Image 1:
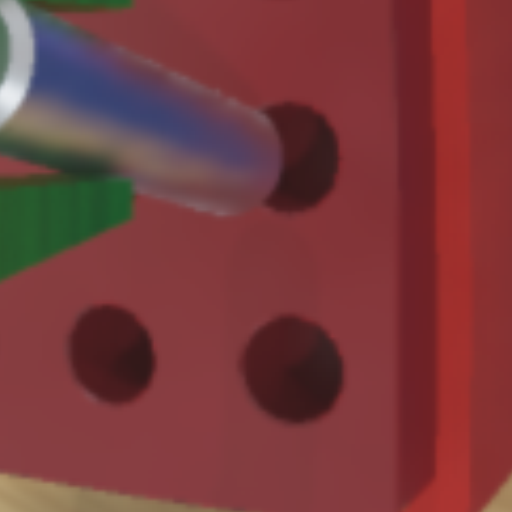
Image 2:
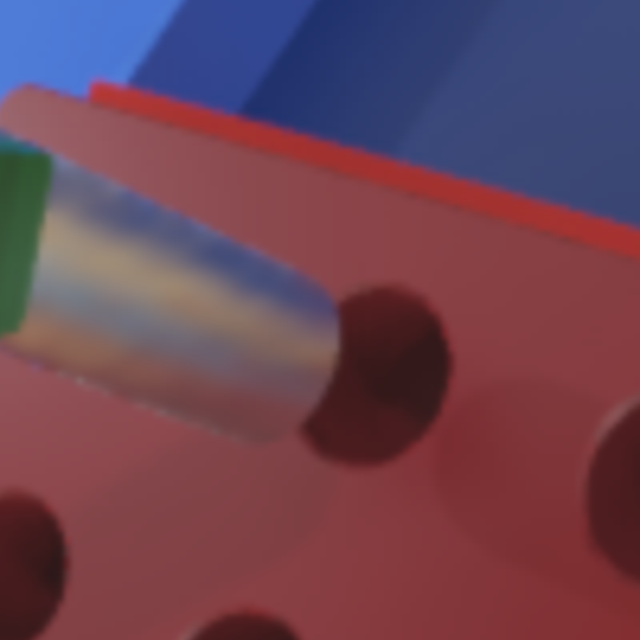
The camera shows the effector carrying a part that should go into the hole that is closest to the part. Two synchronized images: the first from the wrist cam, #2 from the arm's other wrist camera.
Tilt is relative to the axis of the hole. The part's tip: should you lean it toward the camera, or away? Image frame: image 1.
toward
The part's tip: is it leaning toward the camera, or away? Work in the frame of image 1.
away
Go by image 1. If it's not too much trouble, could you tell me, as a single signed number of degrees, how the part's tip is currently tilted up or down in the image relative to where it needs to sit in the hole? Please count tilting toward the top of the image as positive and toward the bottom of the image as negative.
-11.7°
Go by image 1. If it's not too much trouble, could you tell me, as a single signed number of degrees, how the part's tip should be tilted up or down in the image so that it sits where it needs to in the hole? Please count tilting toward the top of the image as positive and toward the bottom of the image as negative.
+11.7°
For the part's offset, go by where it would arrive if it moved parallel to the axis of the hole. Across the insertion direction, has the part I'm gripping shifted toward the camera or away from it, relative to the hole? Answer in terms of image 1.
It has shifted away from the camera.
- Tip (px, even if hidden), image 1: (235, 162)
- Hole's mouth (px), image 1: (286, 157)
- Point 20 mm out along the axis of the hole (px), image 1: (214, 166)
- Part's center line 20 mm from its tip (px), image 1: (154, 132)
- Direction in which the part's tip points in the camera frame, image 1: [0.46, 0.21, 0.87]
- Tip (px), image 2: (282, 363)
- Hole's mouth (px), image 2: (367, 374)
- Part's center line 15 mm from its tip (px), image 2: (133, 299)
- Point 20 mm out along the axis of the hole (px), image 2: (223, 312)
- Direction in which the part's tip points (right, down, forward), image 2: [0.75, 0.35, 0.56]
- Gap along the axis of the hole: 11 mm
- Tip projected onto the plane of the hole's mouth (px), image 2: (358, 394)
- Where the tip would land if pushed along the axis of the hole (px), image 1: (274, 157)
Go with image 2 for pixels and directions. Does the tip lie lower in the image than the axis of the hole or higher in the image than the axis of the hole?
Lower
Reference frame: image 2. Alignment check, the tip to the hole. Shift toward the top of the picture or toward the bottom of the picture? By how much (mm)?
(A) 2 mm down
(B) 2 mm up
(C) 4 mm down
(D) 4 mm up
B
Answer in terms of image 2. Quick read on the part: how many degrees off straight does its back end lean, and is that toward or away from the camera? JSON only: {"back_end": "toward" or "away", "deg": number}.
{"back_end": "away", "deg": 11.9}
